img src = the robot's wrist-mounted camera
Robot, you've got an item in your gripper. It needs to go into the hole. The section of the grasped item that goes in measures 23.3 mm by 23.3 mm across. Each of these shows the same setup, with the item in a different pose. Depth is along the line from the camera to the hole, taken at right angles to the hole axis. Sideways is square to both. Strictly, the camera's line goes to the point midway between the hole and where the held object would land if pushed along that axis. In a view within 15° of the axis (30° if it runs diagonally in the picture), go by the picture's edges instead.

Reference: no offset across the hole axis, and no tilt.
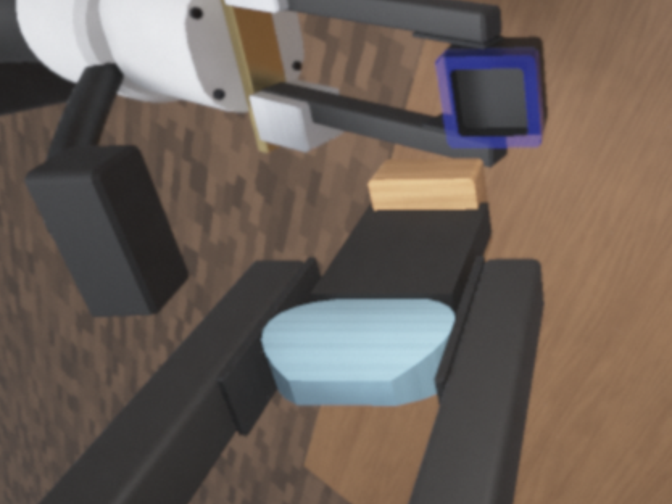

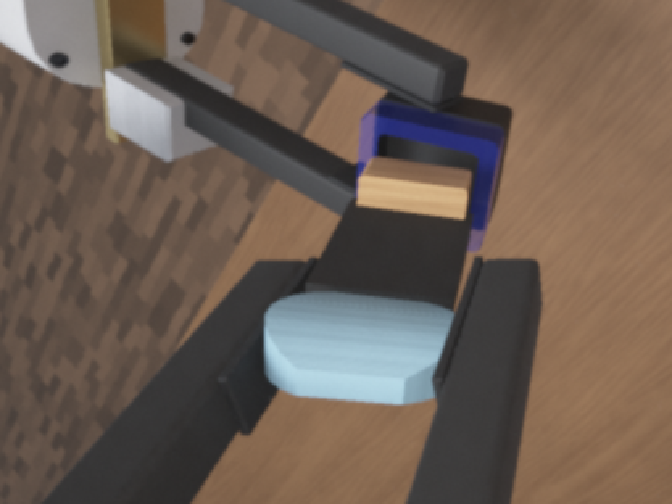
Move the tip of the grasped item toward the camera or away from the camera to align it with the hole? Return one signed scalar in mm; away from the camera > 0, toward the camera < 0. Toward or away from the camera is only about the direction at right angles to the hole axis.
-2.0
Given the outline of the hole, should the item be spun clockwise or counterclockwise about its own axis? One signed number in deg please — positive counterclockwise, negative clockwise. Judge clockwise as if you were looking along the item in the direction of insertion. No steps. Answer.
-1
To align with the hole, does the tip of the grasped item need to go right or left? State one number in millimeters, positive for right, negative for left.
-0.9
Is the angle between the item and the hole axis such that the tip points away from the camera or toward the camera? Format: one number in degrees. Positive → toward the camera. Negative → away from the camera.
-5
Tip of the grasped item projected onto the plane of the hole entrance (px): (423, 194)

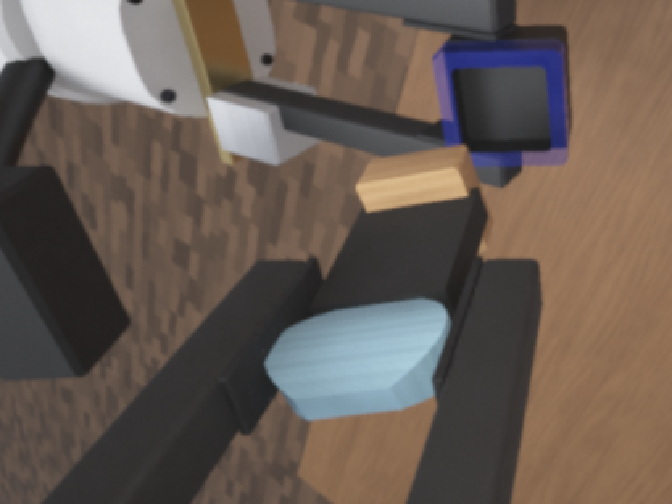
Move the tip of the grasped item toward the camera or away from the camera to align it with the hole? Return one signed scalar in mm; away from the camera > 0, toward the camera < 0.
-15.9
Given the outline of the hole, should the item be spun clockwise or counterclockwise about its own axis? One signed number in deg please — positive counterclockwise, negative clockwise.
-9
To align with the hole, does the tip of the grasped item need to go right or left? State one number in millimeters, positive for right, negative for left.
+7.1
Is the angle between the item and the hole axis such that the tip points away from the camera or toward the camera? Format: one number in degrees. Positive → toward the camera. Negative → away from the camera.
+3
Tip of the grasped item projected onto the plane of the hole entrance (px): (456, 148)

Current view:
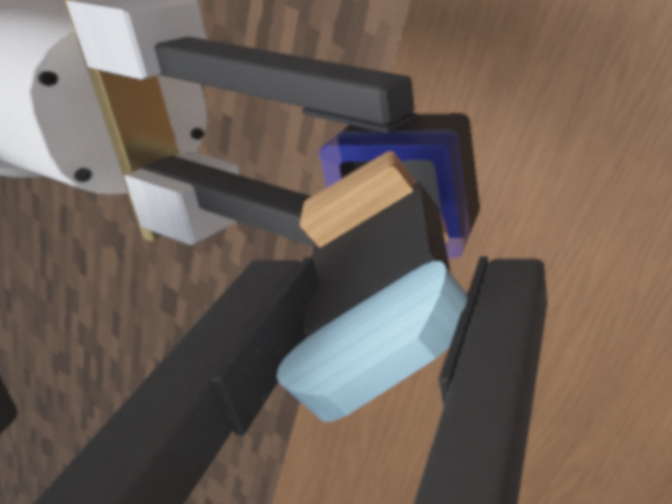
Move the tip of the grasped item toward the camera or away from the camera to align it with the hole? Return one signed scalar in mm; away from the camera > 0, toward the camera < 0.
+2.8
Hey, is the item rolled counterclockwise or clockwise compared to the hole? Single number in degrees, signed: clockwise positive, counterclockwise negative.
-25
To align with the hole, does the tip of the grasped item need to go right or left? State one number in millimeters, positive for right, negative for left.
+2.2
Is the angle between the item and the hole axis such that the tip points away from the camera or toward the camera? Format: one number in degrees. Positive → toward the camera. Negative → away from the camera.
-14
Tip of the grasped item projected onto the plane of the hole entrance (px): (391, 191)

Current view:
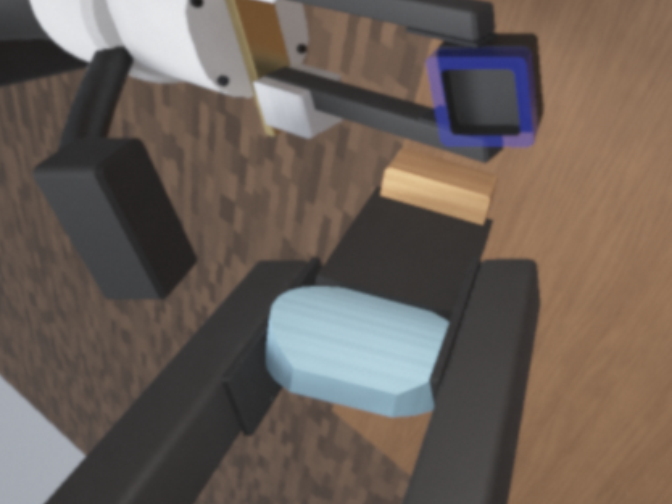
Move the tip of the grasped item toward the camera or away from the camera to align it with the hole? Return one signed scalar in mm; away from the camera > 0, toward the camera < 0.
+6.2
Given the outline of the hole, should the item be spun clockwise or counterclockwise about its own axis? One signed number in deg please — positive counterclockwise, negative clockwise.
+20
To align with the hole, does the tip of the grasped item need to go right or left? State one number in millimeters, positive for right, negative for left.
-2.8
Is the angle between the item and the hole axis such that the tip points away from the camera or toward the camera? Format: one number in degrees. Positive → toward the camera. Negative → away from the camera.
-5
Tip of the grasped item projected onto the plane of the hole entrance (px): (496, 93)

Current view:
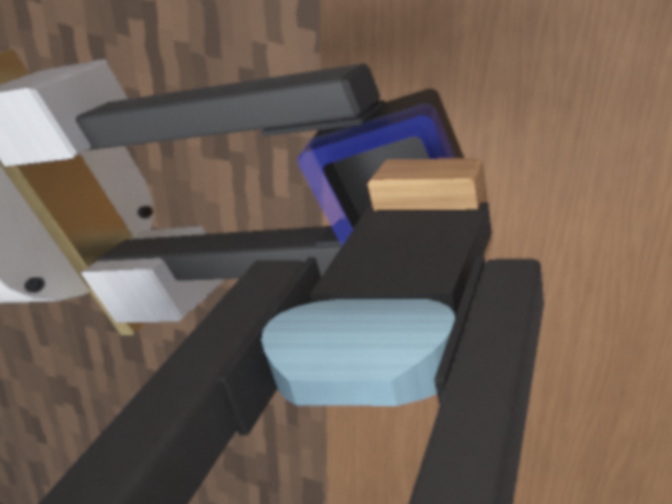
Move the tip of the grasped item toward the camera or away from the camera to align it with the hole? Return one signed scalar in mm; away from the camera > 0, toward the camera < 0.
+3.6
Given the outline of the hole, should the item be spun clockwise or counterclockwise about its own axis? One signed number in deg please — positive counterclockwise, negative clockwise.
+13
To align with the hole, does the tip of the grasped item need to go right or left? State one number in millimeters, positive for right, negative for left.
-12.1
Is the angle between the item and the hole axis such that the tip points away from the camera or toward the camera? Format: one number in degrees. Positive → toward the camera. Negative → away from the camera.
+7
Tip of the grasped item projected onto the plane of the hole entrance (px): (442, 189)

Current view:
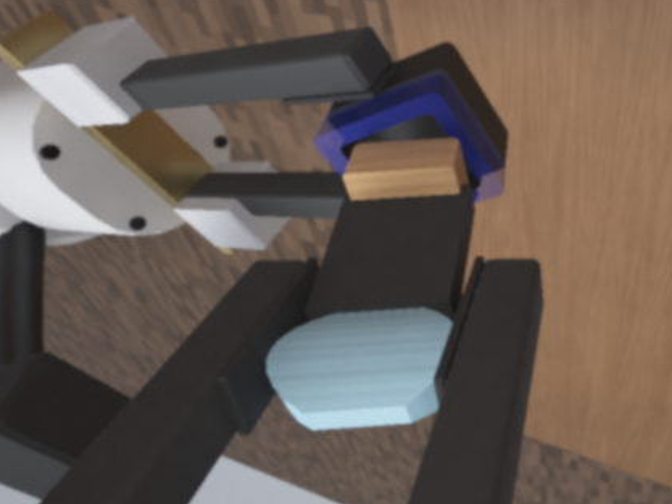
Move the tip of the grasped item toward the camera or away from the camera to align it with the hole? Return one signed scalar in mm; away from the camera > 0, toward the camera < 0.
-0.7
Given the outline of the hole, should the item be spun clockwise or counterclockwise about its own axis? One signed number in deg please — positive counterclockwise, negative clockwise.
+20
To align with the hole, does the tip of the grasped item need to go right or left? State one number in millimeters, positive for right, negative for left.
-1.7
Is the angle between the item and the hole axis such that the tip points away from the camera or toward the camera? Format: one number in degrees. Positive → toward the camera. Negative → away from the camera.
0
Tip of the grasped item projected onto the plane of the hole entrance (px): (419, 171)

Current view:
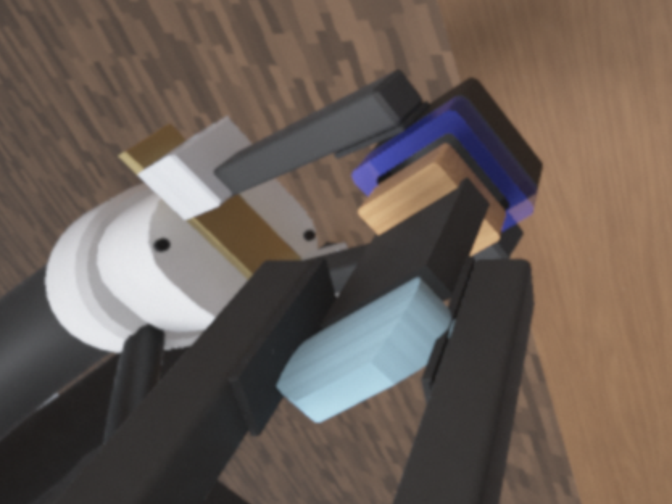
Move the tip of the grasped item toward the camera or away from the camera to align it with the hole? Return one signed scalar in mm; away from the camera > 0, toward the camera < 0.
-0.3
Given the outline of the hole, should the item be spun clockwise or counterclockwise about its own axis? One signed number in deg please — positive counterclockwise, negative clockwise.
0
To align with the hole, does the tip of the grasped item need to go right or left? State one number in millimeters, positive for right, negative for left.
-0.3
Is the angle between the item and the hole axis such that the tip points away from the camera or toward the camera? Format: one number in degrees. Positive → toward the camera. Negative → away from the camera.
0
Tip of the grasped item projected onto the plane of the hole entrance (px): (444, 195)
